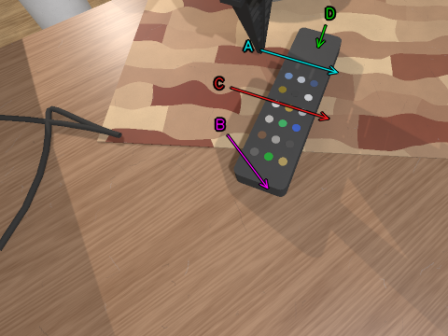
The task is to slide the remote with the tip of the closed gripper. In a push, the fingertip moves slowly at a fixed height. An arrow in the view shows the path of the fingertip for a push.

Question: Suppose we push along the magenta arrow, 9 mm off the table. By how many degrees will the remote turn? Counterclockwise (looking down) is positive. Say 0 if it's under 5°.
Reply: 16
